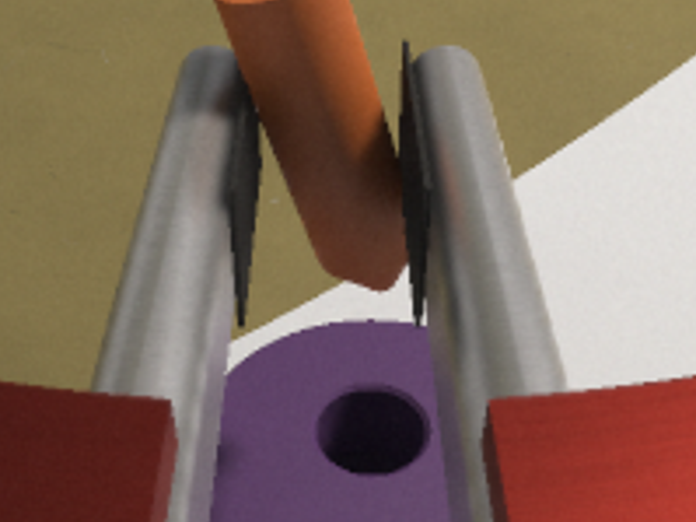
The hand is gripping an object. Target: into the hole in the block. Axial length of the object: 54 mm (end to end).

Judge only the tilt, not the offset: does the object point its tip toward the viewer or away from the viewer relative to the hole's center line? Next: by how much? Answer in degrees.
2° away

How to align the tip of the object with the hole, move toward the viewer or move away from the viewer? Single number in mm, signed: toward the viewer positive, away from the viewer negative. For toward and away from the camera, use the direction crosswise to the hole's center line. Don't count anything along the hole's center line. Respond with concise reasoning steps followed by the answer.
Tip at (382, 281), hole at (370, 428)
Gap along the axis ≈ 37.8 mm
Pushed straight in, it lands at (368, 423)
Its miss has a component of 4.4 px away from the viewer
Scale that way ≈ 4.61 px/mm
Offset = 4.4 / 4.61 = 1.0 mm
Answer: 1.0

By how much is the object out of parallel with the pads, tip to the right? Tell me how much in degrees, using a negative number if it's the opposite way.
15

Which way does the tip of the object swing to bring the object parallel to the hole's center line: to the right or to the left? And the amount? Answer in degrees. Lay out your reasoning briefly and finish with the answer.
Tip at (382, 281)
30 mm back along its center line: (327, 128)
If it were straight, that would be at (397, 120)
The difference has a component of 68.9 px to the left
At about 7.99 px/mm, that's 68.9 / 7.99 = 8.6 mm
Its upper end leans asin(8.6 / 30) = 17° that way, so its tip points to the right
Answer: 17° left
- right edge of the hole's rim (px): (425, 432)
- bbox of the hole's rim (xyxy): [316, 387, 425, 472]
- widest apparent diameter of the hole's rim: 110 px
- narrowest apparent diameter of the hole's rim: 85 px
